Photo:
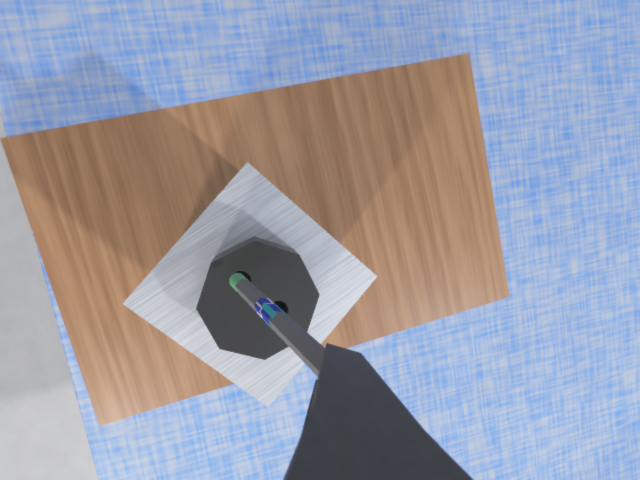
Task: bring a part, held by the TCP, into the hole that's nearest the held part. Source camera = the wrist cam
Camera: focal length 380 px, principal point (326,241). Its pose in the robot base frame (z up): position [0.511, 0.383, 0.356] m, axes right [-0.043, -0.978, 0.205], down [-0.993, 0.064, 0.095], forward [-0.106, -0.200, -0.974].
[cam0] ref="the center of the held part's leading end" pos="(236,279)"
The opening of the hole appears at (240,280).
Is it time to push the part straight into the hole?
Not yet. Swing the part's tail end 17° to the left and 6° toward the top of the picture, pivoting on its leading end. Shift the part 1.9 mm to the right and 2.6 mm toward the bottom of the picture. Then slide it straight in.

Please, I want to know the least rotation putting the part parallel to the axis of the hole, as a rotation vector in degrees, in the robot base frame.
[-17, 7, 0]

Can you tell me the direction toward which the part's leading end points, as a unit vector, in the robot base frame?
[0.12, 0.29, -0.95]

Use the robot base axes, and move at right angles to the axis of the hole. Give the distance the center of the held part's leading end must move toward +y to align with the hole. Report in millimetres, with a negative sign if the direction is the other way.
-1.7

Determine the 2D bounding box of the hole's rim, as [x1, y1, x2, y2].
[230, 270, 250, 290]

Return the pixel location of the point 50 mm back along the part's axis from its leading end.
(273,316)

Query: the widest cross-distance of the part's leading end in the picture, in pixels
11 px

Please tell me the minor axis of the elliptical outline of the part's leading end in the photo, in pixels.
10 px

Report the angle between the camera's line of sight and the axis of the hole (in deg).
11°

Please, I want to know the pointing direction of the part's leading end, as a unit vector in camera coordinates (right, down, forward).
[-0.49, -0.19, 0.85]

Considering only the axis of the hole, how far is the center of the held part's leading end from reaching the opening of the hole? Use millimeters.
Unclear when looking along the axis: probably 2 to 23 mm. A side view would help.

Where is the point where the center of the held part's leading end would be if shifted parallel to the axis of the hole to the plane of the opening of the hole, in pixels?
(236,275)

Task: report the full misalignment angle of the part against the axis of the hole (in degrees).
19°
